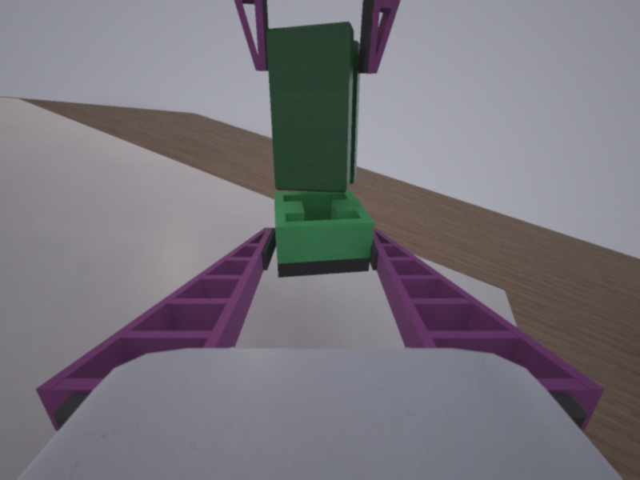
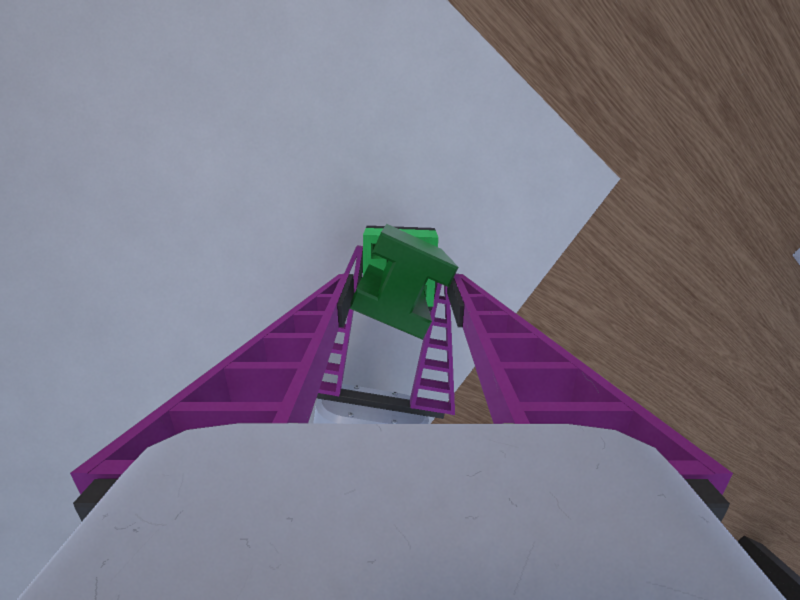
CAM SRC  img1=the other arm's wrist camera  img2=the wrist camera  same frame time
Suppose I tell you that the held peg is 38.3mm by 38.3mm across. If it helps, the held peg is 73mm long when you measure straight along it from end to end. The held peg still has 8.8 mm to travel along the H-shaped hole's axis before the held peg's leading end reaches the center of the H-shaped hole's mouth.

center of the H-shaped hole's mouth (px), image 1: [318, 205]
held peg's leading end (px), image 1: [318, 185]
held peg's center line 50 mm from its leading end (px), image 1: [318, 89]
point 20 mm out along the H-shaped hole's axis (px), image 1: [319, 170]
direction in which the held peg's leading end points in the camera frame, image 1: [0.01, 0.94, 0.34]
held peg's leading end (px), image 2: [401, 263]
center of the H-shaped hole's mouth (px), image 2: [399, 272]
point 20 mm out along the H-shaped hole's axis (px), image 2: [399, 282]
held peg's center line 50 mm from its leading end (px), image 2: [402, 278]
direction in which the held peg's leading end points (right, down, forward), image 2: [0.00, -0.25, 0.97]
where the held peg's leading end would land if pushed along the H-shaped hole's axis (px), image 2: [401, 259]
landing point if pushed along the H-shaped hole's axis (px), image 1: [318, 200]
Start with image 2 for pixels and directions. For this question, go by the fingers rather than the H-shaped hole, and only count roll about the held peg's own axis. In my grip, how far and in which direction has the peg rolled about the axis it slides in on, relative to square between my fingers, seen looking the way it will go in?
24° clockwise
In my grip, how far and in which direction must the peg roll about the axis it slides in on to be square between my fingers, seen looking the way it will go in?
24° counterclockwise
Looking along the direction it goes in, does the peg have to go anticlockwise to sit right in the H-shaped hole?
Yes
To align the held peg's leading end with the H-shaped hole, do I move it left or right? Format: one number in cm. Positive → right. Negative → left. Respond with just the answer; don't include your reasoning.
-0.15
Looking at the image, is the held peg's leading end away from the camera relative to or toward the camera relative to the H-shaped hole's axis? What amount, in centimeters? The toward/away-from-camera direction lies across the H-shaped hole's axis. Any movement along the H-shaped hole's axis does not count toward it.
toward, 0.90 cm
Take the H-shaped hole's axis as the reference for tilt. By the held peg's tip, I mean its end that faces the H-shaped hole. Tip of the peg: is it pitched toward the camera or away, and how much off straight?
Away, 8°
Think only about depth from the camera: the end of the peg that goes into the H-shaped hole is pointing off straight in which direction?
Away from the camera
